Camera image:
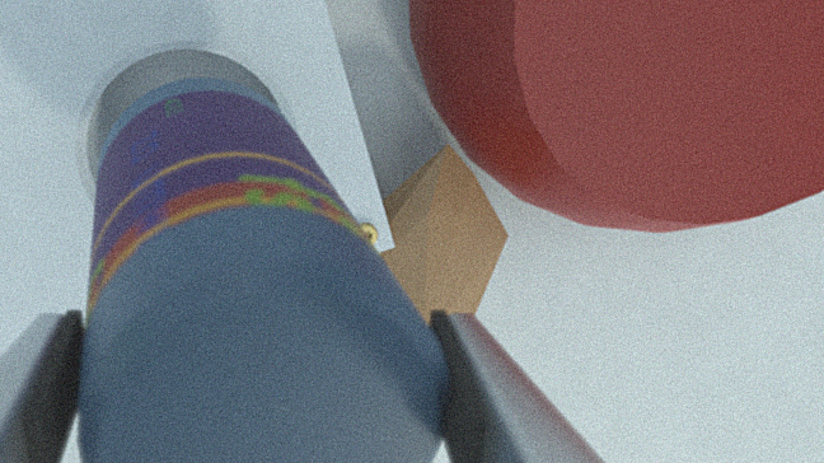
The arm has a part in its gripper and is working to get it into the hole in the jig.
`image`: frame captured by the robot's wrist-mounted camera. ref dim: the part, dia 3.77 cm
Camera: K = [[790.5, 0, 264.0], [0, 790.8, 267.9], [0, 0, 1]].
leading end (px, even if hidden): (201, 177)
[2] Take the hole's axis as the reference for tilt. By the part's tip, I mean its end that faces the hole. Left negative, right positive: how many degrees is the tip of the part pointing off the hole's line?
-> -5°
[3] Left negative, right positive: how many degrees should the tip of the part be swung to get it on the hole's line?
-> 5°
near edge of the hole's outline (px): (187, 51)
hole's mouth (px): (189, 154)
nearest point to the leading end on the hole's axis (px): (188, 184)
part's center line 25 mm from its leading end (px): (216, 231)
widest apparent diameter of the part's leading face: 183 px
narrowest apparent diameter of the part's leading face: 172 px
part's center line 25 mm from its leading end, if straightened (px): (203, 231)
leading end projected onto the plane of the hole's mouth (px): (200, 148)
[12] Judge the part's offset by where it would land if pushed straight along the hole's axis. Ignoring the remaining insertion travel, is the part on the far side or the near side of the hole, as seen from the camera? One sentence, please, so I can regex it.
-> It is on the near side.
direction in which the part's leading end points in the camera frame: [-0.16, -0.44, 0.88]
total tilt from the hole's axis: 5°
